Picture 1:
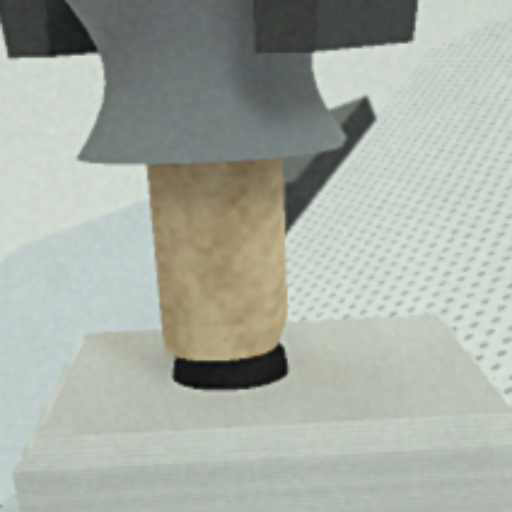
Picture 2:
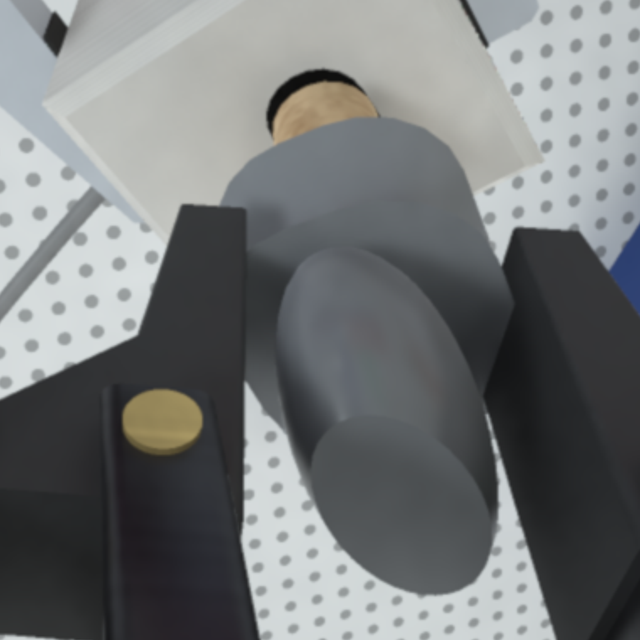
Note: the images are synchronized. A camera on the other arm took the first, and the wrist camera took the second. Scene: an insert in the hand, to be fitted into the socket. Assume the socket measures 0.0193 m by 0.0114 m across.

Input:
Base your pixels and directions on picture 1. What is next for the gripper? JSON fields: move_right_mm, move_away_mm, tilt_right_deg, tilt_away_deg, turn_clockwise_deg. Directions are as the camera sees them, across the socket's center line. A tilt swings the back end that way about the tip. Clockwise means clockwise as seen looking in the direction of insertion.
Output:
{"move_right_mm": 0.0, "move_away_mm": 0.1, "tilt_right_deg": 0, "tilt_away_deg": 0, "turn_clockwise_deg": -9}
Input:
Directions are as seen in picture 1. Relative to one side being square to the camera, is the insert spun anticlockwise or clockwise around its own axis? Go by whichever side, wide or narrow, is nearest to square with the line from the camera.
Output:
clockwise
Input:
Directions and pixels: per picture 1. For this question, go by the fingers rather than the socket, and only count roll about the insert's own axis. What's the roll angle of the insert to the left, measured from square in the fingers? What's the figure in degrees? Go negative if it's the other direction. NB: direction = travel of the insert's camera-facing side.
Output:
-29
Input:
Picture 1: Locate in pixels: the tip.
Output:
(228, 334)
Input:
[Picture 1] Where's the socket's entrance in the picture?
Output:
(230, 361)
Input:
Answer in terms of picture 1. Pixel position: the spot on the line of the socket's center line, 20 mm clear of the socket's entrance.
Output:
(217, 146)
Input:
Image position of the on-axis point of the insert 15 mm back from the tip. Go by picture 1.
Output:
(218, 173)
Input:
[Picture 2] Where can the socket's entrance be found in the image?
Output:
(335, 141)
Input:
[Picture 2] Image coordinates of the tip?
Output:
(337, 153)
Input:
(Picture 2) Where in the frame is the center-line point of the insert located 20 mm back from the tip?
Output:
(358, 265)
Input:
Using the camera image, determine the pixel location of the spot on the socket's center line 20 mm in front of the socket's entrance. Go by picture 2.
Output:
(355, 248)
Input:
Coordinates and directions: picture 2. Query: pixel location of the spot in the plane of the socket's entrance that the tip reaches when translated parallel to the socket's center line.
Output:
(335, 141)
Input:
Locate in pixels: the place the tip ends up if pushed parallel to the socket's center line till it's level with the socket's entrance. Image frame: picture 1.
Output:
(229, 361)
